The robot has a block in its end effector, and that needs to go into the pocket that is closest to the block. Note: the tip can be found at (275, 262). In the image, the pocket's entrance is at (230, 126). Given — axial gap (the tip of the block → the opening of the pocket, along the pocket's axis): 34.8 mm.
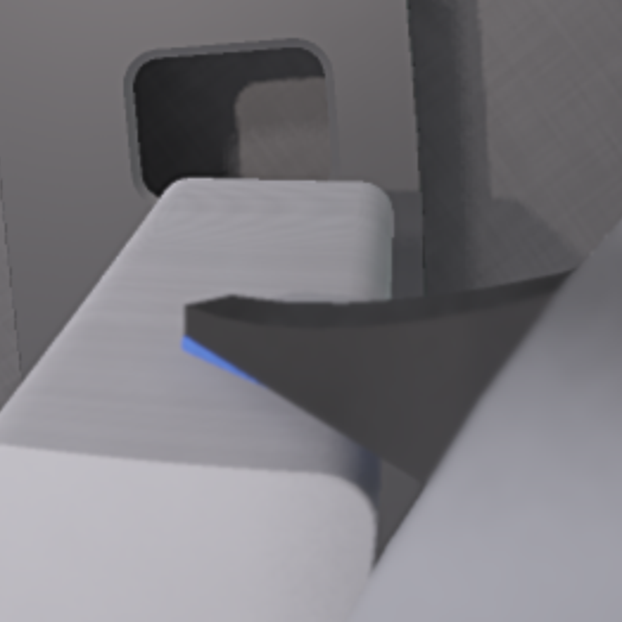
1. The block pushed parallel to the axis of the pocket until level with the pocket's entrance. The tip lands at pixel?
(306, 207)
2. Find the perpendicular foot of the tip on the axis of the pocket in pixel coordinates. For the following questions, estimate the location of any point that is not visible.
(184, 164)
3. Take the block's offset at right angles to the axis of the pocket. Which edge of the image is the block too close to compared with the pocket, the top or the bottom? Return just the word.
bottom
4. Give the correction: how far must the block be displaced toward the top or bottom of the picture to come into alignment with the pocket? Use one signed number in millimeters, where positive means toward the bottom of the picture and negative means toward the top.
-13.8 mm
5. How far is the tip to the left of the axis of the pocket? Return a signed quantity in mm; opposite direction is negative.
-13.9
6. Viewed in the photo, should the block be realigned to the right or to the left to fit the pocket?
Left
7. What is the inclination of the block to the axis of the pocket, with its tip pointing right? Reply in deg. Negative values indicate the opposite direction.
-3
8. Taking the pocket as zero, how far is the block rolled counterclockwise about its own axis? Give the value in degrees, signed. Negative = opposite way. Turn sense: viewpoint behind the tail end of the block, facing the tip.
-5
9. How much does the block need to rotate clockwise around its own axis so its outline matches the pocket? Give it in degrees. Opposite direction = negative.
-5
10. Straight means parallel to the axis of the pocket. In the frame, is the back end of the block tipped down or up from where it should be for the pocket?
down
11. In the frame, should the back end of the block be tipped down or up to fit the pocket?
up
